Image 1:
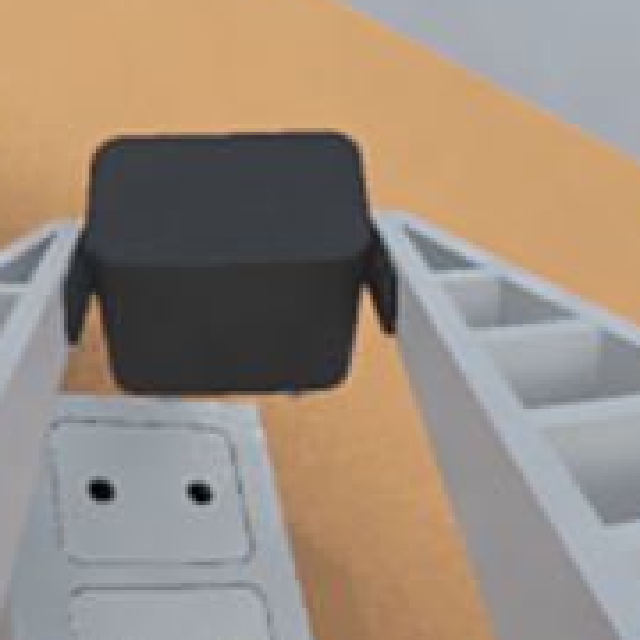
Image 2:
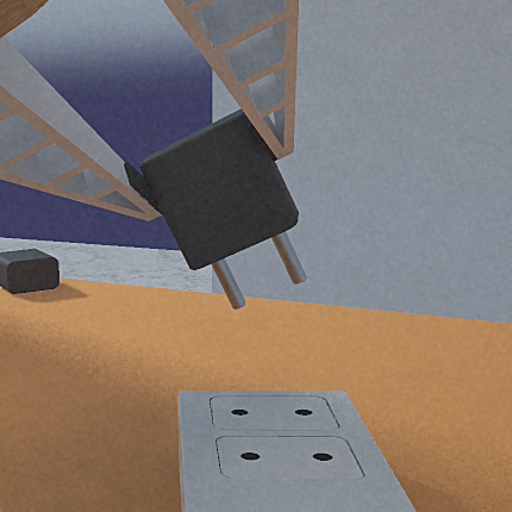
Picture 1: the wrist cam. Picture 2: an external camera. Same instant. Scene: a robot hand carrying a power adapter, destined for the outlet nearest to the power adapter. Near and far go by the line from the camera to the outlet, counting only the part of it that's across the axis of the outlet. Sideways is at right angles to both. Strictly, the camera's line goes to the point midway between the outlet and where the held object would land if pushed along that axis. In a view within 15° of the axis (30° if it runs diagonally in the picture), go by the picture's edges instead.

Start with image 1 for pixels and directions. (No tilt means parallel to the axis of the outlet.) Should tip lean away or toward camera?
toward
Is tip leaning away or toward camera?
away
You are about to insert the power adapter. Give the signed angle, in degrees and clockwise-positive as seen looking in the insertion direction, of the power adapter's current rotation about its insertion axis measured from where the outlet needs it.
+9°
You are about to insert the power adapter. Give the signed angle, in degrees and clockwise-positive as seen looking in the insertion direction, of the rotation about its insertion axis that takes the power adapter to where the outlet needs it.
-9°
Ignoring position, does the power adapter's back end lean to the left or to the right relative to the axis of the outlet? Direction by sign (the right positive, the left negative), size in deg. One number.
-18
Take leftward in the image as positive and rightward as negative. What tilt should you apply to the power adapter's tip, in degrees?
18°
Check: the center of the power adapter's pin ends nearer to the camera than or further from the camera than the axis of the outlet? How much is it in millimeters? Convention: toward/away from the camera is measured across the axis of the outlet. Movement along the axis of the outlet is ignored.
0 mm
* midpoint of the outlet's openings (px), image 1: [151, 492]
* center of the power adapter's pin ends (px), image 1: [230, 391]
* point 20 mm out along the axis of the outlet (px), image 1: [196, 446]
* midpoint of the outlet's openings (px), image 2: [271, 412]
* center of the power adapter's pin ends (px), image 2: [270, 294]
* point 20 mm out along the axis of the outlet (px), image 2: [272, 349]
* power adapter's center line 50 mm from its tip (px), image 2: [196, 141]
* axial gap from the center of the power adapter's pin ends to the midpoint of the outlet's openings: 37 mm
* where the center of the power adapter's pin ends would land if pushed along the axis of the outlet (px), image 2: [267, 410]
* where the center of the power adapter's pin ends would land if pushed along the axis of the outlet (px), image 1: [145, 484]
